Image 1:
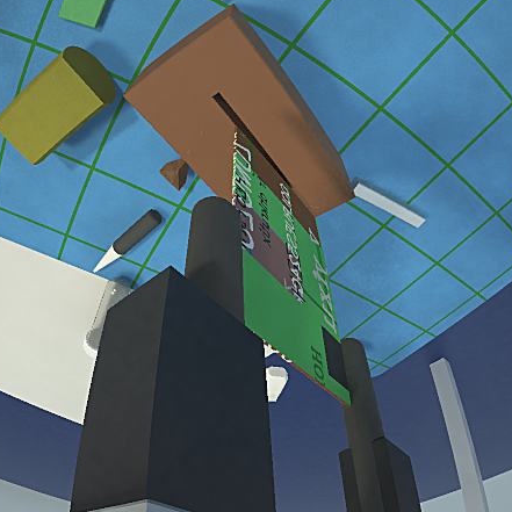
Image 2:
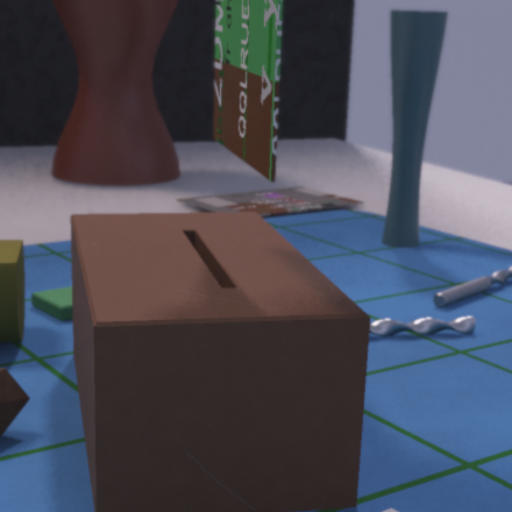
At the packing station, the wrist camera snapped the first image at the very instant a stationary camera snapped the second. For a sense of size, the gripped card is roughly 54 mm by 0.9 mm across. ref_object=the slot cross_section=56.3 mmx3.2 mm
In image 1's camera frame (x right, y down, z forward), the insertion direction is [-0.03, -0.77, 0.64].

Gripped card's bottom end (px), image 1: (279, 176)
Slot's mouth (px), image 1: (255, 144)
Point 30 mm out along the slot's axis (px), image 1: (256, 179)
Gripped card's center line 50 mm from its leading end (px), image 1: (290, 266)
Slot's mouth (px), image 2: (207, 255)
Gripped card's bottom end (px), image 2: (240, 158)
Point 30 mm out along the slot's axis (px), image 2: (209, 128)
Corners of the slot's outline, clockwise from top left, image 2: (182, 230), (194, 229), (237, 287), (222, 287)
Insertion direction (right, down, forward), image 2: [-0.03, 0.95, 0.30]
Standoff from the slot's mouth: 24 mm
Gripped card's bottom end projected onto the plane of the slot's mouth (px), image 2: (237, 261)
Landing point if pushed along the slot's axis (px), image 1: (275, 148)
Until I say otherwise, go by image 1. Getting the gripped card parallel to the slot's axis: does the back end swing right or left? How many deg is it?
Left, 0.5 degrees
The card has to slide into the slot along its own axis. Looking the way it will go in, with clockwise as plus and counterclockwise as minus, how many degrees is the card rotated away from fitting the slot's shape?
-2.2°
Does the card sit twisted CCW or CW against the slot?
It sits twisted 2.2° CCW.
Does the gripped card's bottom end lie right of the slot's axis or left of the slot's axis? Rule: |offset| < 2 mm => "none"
Right
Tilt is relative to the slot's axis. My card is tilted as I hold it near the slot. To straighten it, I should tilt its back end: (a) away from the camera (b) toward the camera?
b
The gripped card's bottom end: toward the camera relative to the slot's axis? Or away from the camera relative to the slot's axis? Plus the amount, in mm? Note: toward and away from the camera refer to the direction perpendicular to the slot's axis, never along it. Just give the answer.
Away, 3 mm
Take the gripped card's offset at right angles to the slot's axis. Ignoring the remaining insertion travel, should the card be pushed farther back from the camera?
No.
